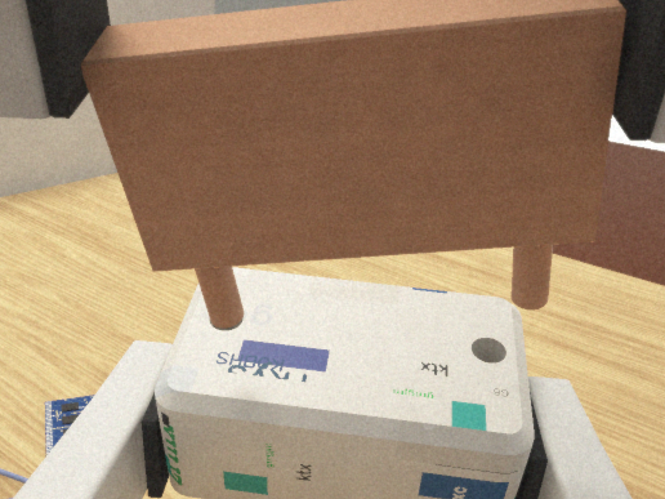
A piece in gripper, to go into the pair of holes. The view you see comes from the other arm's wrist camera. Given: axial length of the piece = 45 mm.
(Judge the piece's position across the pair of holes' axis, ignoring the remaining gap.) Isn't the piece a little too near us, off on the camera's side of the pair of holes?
Yes

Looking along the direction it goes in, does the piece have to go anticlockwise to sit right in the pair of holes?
No

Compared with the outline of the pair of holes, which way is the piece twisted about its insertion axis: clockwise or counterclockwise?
It's twisted counterclockwise.

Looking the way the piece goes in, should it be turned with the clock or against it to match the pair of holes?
With it

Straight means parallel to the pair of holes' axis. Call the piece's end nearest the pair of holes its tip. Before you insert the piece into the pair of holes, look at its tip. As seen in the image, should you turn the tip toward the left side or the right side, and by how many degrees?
The left side, 9 degrees

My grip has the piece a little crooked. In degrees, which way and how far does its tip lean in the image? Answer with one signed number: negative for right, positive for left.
-9°

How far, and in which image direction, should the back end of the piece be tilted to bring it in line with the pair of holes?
9° to the right

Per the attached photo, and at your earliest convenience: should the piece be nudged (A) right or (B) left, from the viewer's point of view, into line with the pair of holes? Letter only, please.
B
